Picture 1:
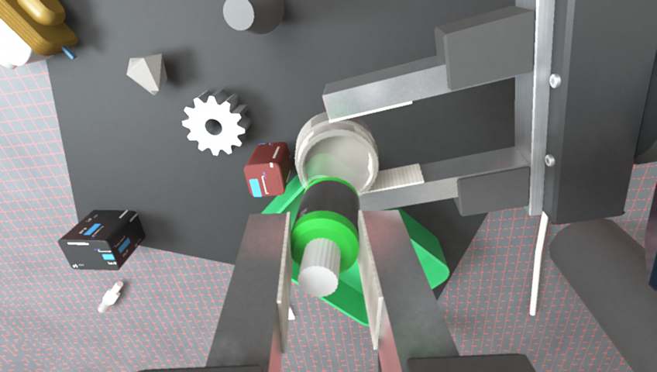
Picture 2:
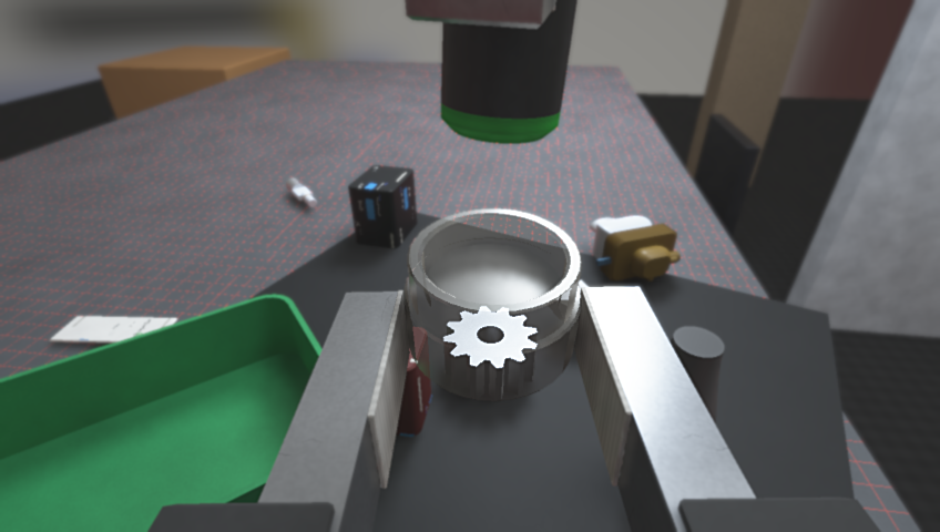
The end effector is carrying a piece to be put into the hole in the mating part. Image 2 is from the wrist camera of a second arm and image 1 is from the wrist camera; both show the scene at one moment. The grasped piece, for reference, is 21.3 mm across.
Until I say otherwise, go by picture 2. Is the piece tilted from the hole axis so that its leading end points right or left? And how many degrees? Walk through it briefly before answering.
Leading end at (498, 129)
10 mm back along its center line: (503, 71)
If it were straight, that would be at (500, 73)
The difference has a component of 2.7 px right
At about 5.85 px/mm, that's 2.7 / 5.85 = 0.5 mm
Its back end leans asin(0.5 / 10) = 3° that way, so its leading end points left
=> 3 degrees left

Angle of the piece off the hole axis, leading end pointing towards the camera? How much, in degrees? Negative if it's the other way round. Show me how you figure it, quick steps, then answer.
If it were straight, the piece would be seen about 68° from end-on
It's seen about 75° from end-on
Its back end leans 75 - 68 = 7° farther from the camera, so its leading end points closer to the camera
=> 7

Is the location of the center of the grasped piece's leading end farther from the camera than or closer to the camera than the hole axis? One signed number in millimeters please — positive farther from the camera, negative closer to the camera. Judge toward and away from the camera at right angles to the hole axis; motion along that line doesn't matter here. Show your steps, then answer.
Picture 2: leading end at (498, 129), hole at (494, 253)
Picture 1: leading end at (331, 200), hole at (338, 168)
Let g be the gap along the axis, d the offset away from picture 2's camera, and s the offset to the right in picture 2
s ≈ -0.1 mm
In picture 2 it looks 22.5 mm out along the axis: 0.8 g + 0.6 d = 22.5
In picture 1 it looks -4.5 mm across the axis (right is positive): -1.0 d - 0.05 s = -4.5
Solving: g = 24.7 mm, d = 4.5 mm
=> 4.5
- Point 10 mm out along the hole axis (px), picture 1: (340, 179)
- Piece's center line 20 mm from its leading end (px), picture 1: (326, 230)
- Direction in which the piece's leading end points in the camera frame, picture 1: [0.09, -0.46, 0.88]
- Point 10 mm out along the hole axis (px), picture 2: (495, 211)
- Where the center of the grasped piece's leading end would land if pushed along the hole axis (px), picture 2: (494, 240)
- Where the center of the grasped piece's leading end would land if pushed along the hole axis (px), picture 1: (328, 171)

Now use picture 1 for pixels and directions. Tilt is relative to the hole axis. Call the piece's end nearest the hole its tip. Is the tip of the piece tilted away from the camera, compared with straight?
Yes

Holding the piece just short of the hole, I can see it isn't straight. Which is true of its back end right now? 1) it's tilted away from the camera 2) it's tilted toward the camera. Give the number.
2

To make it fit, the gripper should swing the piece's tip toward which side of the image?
Left

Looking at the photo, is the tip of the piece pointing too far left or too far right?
It's pointing too far right.

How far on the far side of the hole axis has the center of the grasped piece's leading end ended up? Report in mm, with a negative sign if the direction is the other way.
0.5

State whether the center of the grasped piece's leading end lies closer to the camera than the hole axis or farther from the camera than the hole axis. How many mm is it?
0.5 mm farther
